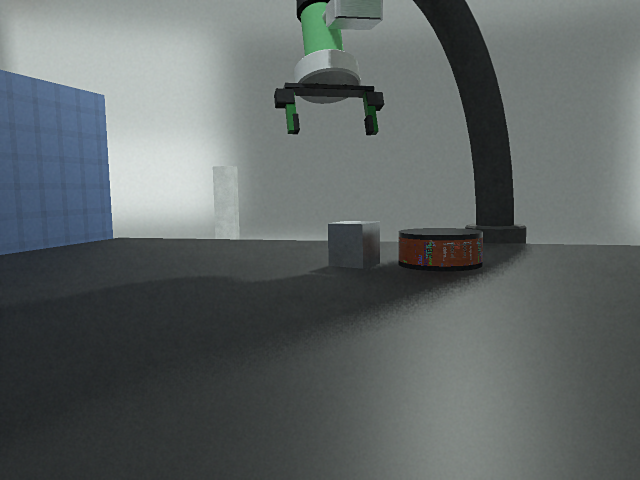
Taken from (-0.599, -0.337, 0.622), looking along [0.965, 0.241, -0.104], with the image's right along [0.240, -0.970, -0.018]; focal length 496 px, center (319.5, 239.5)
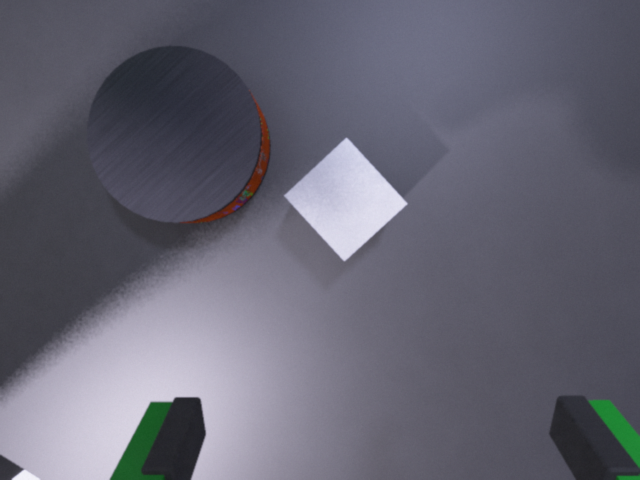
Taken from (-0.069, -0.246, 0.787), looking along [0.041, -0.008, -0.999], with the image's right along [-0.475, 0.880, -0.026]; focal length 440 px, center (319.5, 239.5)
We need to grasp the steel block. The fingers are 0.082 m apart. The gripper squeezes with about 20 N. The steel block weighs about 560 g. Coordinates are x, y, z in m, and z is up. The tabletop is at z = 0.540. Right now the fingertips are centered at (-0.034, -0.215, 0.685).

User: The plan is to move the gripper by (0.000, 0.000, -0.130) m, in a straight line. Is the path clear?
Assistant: Yes.

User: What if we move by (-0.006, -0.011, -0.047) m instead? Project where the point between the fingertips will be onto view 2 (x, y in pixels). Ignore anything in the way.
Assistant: (343, 326)

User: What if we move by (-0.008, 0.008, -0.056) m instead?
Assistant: (389, 339)

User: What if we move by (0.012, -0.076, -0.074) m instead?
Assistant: (179, 273)
